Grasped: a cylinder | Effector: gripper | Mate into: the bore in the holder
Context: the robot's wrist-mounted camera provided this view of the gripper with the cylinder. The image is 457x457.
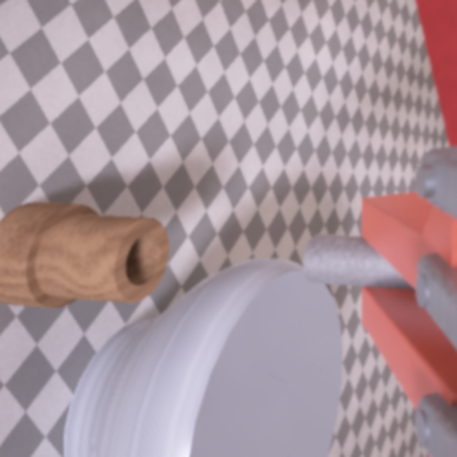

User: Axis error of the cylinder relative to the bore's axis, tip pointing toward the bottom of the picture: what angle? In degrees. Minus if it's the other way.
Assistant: 0

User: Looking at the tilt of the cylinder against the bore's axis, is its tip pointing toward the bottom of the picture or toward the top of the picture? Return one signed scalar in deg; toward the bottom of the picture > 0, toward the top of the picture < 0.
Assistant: 0

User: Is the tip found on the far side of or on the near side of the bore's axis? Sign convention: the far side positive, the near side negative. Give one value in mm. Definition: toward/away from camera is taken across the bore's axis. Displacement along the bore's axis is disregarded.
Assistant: 2.8

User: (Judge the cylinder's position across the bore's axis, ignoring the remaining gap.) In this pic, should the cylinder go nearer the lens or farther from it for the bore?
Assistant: Nearer

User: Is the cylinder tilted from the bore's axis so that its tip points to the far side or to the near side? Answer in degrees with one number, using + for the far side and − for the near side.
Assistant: 1

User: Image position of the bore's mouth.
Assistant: (143, 259)

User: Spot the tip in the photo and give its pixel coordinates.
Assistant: (315, 258)

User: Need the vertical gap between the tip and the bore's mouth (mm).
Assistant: 35.3 mm

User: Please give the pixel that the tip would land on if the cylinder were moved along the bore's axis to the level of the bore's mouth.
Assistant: (154, 248)

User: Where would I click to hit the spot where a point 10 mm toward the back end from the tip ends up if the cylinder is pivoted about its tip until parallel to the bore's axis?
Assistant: (363, 260)
